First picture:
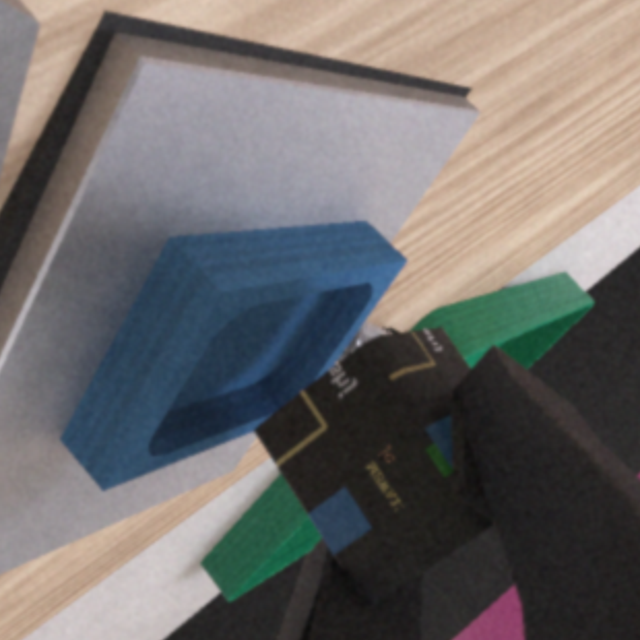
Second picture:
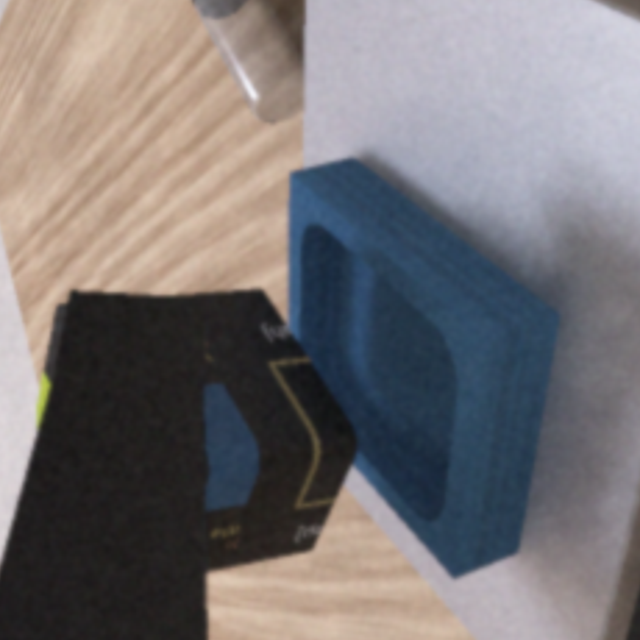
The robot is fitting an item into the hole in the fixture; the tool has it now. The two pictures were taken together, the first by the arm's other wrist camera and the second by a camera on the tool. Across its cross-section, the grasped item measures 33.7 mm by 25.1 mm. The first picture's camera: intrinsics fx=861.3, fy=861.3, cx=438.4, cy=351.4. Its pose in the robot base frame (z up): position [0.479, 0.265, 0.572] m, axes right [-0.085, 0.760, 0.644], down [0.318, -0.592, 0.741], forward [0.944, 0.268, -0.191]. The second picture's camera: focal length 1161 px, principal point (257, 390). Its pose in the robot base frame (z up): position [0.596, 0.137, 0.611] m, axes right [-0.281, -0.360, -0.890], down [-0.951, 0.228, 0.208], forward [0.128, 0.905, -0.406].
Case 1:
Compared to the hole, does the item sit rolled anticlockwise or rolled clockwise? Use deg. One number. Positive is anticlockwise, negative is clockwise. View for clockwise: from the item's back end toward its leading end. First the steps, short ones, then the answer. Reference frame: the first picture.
Across its leading end, its midline runs from (299, 419) to (413, 330)
Matched to the hole, that would run from (307, 416) to (407, 332)
So it's rolled about 11° clockwise
Answer: -11
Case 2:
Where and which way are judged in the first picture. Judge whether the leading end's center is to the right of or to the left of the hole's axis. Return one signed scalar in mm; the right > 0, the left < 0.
+8.9
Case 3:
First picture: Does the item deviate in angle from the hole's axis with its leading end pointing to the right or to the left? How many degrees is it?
Right, 10 degrees
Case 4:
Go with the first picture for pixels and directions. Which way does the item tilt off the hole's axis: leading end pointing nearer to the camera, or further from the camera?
Nearer
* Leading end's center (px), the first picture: (355, 376)
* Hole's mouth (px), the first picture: (269, 365)
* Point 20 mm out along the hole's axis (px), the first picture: (351, 452)
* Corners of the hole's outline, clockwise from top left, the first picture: (229, 310), (385, 279), (297, 404), (133, 466)
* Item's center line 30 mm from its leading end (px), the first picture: (461, 533)
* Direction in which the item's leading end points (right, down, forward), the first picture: [-0.56, -0.81, 0.14]
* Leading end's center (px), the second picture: (282, 418)
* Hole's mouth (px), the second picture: (368, 369)
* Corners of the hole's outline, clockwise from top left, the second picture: (301, 207), (462, 349), (440, 541), (298, 384)
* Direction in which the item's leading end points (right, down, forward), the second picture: [0.87, -0.11, 0.47]
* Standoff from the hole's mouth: 11.6 mm
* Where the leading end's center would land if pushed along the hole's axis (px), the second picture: (350, 396)
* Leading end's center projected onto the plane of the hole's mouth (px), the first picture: (307, 327)
